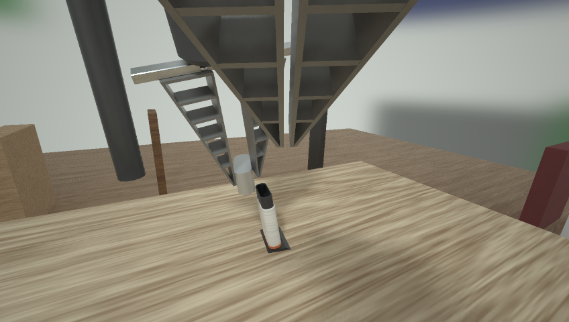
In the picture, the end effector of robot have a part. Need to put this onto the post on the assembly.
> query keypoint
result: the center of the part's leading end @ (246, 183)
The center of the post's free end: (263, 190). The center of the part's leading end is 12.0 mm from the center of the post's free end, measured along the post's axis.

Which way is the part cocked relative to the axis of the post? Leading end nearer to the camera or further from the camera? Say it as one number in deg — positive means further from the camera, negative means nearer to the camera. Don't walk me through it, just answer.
+7
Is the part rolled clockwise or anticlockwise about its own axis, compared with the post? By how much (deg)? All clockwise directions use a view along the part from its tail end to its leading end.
clockwise, 7°
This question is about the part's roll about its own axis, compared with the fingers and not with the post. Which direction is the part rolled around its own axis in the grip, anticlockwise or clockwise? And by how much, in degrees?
clockwise, 16°
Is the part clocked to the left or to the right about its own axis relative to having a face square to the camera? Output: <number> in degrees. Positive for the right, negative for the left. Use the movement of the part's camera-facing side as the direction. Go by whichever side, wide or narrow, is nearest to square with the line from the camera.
-3
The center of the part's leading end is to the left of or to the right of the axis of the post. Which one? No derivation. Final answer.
left
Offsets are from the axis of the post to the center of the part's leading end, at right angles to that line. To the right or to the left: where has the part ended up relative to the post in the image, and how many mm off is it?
To the left, 15.6 mm
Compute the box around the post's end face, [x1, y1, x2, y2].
[255, 183, 271, 198]
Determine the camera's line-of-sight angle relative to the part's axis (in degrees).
59°
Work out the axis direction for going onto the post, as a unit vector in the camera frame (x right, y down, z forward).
[0.13, 0.93, 0.35]
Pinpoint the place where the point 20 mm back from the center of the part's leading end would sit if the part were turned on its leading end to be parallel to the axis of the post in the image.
(242, 165)
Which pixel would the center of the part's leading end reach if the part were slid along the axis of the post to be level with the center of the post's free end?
(248, 194)
